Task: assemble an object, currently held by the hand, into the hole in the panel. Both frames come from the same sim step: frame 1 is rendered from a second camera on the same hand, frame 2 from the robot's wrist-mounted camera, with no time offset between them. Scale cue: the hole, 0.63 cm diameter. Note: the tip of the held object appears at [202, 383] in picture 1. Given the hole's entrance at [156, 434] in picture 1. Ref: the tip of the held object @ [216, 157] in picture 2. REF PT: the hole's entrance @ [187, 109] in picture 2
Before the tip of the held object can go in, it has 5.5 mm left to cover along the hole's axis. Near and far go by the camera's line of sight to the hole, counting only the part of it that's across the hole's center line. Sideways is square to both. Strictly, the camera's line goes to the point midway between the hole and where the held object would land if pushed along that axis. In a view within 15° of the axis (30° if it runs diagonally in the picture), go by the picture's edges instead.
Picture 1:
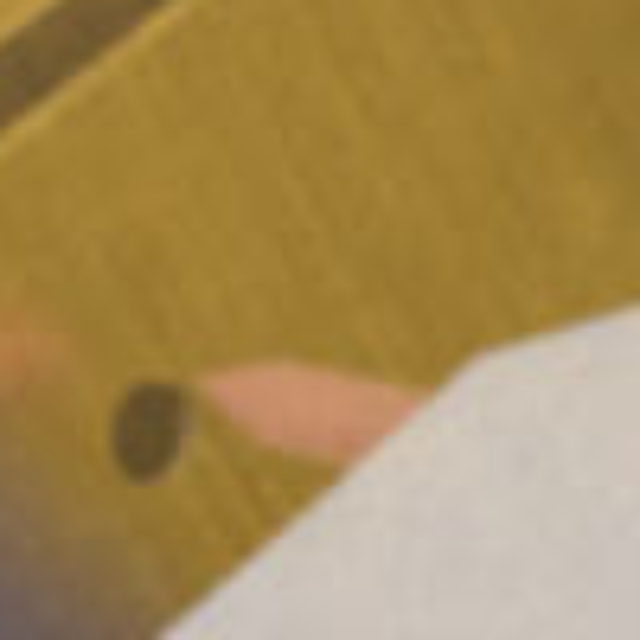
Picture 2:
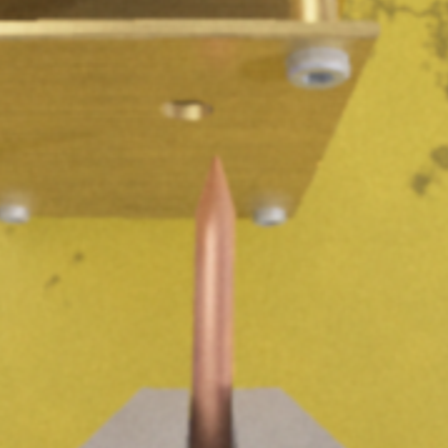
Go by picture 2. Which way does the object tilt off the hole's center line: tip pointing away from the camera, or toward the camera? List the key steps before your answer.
If it were straight, the object would be seen about 73° from end-on
It's seen about 68° from end-on
Its tail end leans 73 - 68 = 5° toward the camera, so its tip points away from the camera
So: Away

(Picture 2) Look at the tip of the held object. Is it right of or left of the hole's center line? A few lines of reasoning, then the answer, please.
Tip at [216, 157], hole at [187, 109]
Gap along the axis ≈ 5.5 mm
Pushed straight in, it lands at [216, 113]
Its miss has a component of 28.9 px right
Scale that way ≈ 8.44 px/mm
Offset = 28.9 / 8.44 = 3.4 mm
So: Right

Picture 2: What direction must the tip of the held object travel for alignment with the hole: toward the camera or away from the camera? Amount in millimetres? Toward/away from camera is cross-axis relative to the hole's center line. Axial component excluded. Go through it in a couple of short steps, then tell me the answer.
Picture 2: tip at [216, 157], hole at [187, 109]
Picture 1: tip at [202, 383], hole at [156, 434]
Let g be the gap along the axis, d the offset away from picture 2's camera, and s the offset to the right in picture 2
s ≈ 3.4 mm
In picture 2 it looks 5.5 mm out along the axis: 0.93 g + 0.36 d - 0.01 s = 5.5
In picture 1 it looks -3.3 mm across the axis (down is positive): -0.74 d - 0.67 s = -3.3
Solving: g = 5.4 mm, d = 1.4 mm
So: Toward, 1.4 mm
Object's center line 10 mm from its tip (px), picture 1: [317, 413]
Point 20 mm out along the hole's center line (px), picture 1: [402, 479]
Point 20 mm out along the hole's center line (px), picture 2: [185, 279]
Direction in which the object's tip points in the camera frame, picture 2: [0.02, -0.91, 0.42]
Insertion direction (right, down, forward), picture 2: [0.00, -0.94, 0.35]
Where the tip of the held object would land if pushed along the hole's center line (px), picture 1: [142, 373]

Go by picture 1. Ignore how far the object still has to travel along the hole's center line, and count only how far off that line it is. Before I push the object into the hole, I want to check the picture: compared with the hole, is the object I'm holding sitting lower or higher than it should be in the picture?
higher

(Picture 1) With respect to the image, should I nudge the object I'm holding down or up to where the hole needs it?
down
